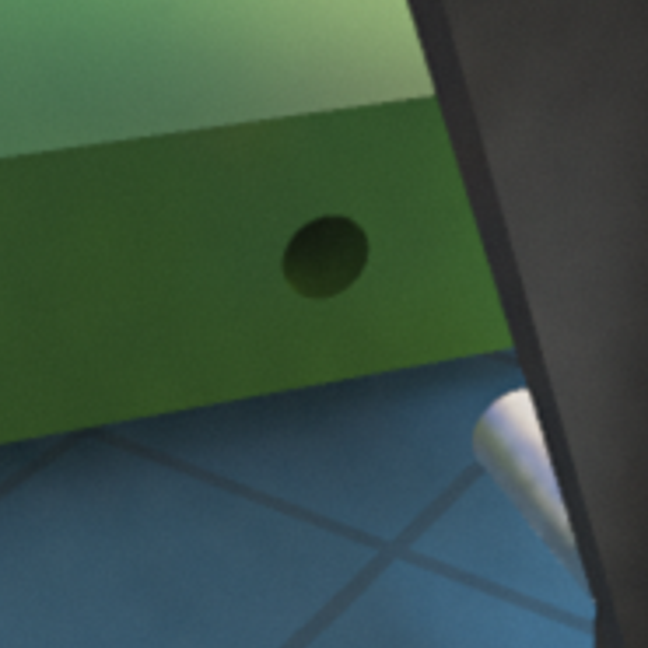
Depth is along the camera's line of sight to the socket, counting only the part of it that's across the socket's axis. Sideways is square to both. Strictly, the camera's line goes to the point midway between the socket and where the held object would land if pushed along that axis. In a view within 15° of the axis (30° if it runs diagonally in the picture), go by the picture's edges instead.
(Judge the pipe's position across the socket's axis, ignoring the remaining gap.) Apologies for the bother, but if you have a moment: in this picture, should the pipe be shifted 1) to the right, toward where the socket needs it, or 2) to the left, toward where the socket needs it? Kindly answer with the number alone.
2

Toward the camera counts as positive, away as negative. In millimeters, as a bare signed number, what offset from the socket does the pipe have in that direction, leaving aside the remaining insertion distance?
-2.5

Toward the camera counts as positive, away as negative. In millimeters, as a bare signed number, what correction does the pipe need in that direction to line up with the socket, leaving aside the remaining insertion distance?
2.5
